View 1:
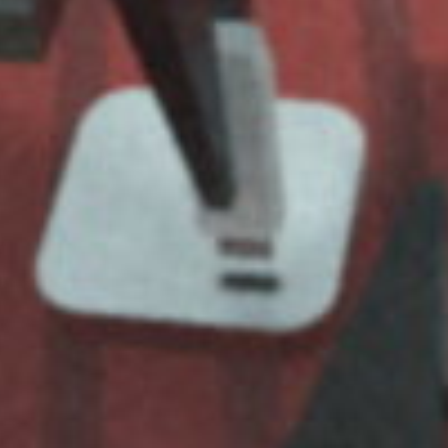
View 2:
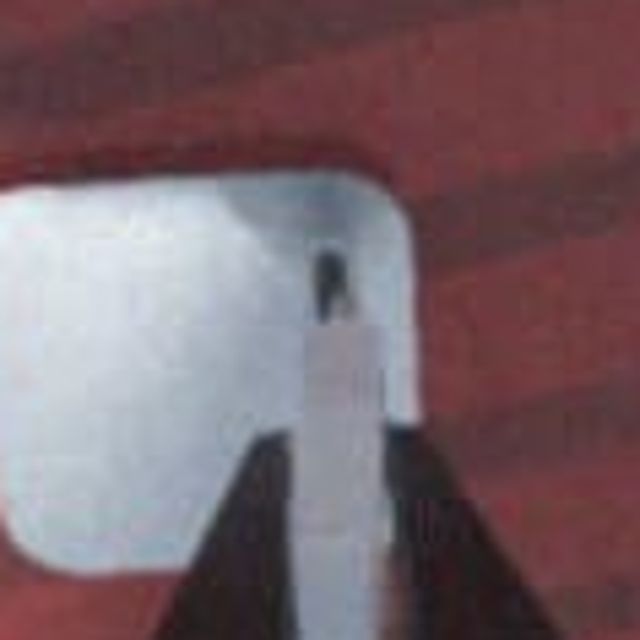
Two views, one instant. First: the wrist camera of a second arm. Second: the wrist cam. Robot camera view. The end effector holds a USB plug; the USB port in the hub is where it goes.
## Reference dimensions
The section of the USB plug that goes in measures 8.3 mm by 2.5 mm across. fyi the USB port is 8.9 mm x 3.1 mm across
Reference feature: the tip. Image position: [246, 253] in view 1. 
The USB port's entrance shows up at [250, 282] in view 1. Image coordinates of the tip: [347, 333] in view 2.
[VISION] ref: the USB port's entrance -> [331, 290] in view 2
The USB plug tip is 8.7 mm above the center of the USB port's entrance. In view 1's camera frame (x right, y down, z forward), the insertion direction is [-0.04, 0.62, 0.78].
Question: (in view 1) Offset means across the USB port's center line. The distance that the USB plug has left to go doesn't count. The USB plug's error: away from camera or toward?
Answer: Toward the camera.
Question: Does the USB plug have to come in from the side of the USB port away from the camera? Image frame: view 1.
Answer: No
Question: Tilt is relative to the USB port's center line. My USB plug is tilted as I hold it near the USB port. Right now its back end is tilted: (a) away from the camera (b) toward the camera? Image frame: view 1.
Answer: a
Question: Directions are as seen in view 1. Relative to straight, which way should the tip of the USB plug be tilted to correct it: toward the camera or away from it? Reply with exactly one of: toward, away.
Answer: away
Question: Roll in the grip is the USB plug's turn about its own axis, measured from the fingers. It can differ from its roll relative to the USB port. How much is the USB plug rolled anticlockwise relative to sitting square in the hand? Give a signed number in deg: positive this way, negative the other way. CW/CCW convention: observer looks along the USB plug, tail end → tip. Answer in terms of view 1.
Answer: 0
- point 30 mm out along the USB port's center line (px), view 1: [230, 144]
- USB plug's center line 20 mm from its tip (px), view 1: [233, 154]
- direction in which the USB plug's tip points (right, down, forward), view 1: [-0.04, 0.66, 0.75]
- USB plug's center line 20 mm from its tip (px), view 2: [342, 459]
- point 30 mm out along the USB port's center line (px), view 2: [336, 473]
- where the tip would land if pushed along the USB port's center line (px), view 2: [345, 286]
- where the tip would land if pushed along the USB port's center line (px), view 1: [251, 290]
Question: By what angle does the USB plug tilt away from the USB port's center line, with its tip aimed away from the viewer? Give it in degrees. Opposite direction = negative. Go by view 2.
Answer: 0
